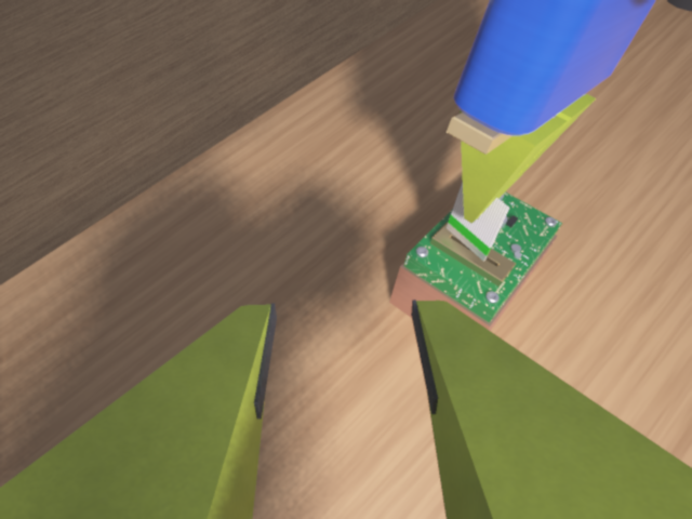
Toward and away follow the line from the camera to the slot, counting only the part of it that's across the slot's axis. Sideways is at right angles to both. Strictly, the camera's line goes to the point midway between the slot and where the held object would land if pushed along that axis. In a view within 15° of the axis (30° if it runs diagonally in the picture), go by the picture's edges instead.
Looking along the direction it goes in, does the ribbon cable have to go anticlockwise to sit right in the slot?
Yes
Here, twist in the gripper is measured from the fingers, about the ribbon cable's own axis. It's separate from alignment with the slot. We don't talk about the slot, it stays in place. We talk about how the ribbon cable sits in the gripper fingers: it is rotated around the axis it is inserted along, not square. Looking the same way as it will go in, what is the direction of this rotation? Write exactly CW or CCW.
CW
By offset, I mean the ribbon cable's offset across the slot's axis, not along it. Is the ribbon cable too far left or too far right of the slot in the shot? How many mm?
Left, 5.2 mm
